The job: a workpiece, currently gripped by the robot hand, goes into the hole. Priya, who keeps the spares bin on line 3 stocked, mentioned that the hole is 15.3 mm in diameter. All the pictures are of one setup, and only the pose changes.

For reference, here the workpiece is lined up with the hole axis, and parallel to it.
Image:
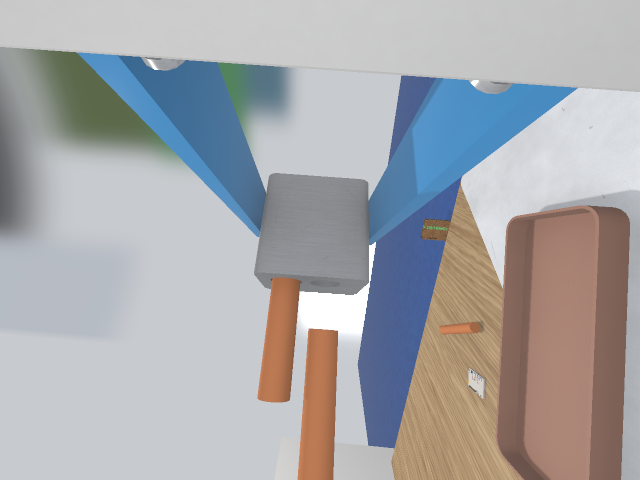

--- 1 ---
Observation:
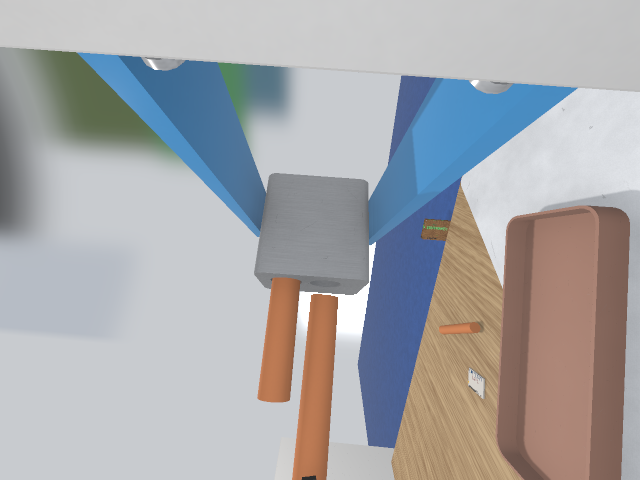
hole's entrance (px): (325, 283)
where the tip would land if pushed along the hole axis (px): (325, 285)

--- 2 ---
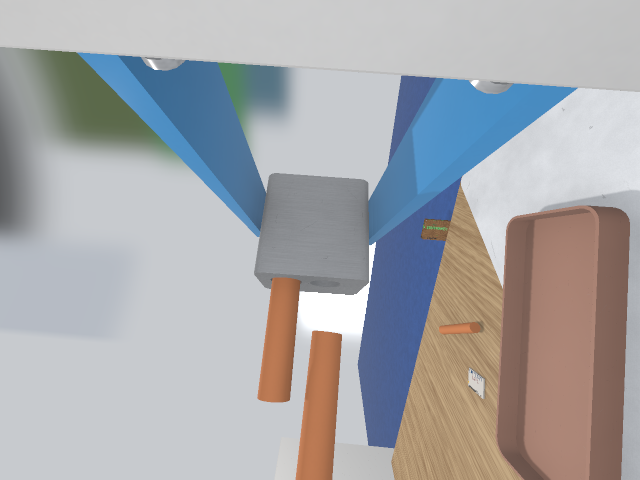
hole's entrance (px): (325, 283)
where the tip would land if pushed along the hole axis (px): (329, 284)

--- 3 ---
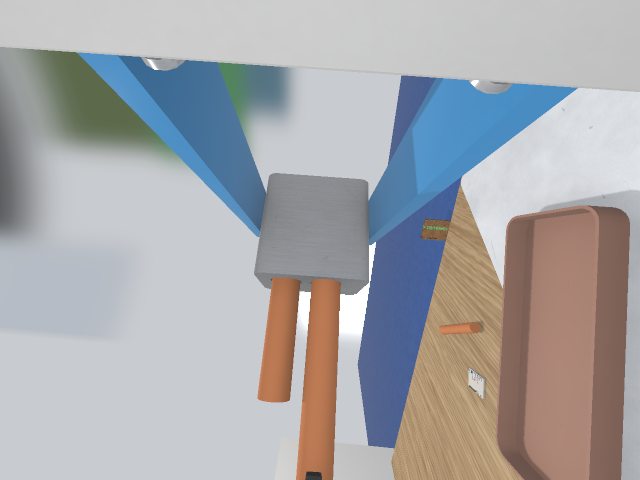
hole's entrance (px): (325, 283)
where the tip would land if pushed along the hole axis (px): (326, 281)

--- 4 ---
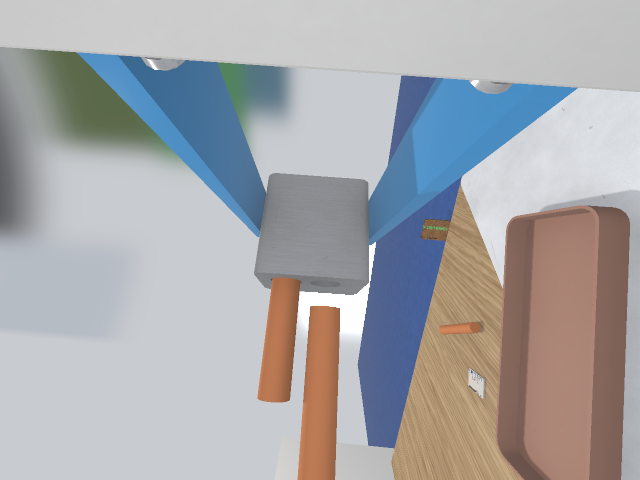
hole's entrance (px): (325, 283)
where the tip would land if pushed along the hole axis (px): (326, 281)
